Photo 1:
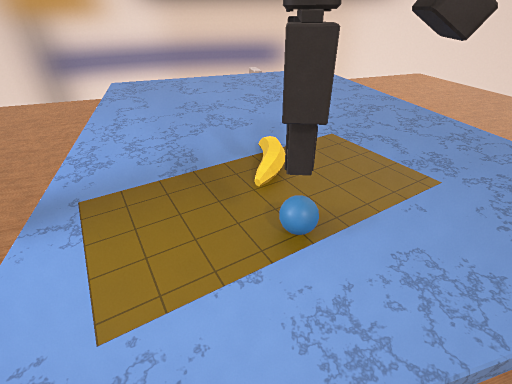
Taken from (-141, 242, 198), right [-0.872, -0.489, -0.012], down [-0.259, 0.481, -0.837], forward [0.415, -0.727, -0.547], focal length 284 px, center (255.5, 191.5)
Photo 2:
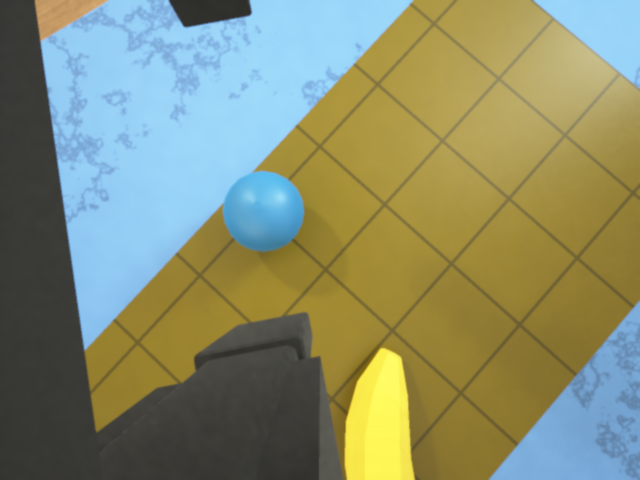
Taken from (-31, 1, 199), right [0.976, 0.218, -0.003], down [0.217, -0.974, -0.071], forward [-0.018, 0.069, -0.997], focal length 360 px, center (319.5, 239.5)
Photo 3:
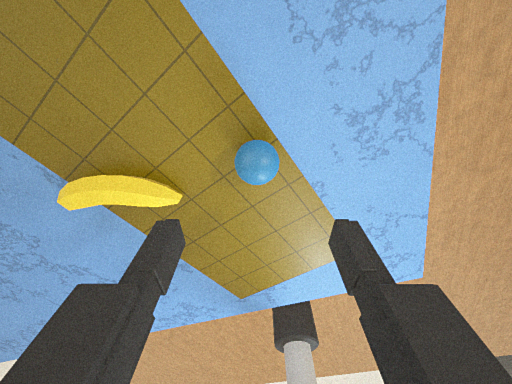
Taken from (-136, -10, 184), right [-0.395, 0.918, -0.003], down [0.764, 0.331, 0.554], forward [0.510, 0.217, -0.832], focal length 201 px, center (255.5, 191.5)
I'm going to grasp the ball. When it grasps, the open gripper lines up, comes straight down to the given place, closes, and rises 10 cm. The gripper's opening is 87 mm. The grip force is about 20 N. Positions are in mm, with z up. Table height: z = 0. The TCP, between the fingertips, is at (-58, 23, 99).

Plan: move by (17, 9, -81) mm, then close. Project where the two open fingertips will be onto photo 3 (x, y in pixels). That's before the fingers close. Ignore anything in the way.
(213, 186) and (302, 186)

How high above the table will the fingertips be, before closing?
18 mm

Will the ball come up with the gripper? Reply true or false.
false

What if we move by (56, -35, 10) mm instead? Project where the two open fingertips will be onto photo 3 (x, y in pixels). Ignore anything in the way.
(106, 283) and (239, 283)

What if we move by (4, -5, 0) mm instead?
(174, 233) and (320, 233)

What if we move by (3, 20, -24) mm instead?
(219, 218) and (340, 218)

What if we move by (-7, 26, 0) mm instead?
(229, 236) and (374, 236)

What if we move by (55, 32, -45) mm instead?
(219, 245) and (311, 245)

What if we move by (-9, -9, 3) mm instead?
(167, 220) and (327, 220)

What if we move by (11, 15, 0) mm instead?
(202, 250) and (340, 250)

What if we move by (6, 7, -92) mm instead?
(216, 170) and (304, 170)
